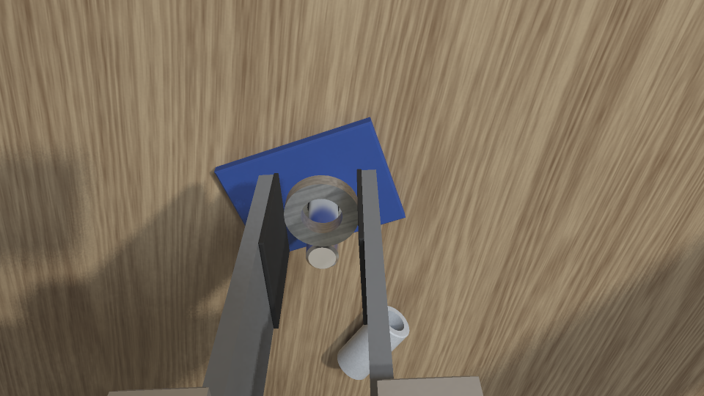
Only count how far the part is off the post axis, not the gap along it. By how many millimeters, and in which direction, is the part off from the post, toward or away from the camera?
21.6 mm toward the camera

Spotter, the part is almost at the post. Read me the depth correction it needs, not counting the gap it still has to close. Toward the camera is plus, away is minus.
-21.6 mm

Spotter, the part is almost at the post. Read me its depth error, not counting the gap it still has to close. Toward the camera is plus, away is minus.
+21.6 mm
